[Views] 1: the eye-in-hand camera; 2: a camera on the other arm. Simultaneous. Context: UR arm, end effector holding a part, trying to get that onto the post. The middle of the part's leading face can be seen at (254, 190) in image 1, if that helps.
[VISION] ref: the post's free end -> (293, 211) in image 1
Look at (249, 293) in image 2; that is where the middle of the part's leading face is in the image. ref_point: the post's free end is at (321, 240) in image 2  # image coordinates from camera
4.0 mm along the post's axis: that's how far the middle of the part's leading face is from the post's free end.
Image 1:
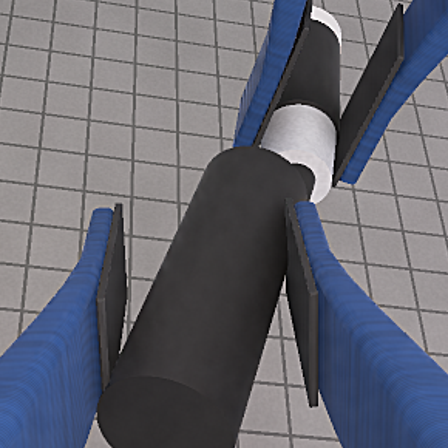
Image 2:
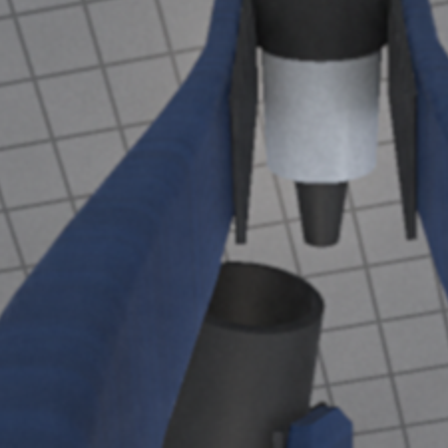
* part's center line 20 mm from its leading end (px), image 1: (223, 271)
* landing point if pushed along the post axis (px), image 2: (249, 257)

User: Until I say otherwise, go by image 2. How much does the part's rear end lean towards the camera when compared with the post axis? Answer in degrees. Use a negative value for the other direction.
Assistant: -1
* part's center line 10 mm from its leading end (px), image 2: (237, 380)

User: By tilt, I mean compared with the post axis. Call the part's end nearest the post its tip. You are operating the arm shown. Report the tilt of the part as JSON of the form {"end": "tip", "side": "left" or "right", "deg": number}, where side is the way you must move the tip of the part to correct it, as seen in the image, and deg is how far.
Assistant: {"end": "tip", "side": "left", "deg": 8}
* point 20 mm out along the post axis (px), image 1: (287, 296)

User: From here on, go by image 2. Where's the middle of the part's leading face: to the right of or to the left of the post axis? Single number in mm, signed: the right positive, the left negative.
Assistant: -7.8

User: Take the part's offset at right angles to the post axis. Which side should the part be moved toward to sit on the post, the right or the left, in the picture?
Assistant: right

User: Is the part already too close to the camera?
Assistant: Yes
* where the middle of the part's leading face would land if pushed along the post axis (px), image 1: (256, 175)

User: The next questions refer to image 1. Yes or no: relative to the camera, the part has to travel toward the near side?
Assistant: No

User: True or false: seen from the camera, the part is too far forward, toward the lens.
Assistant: True
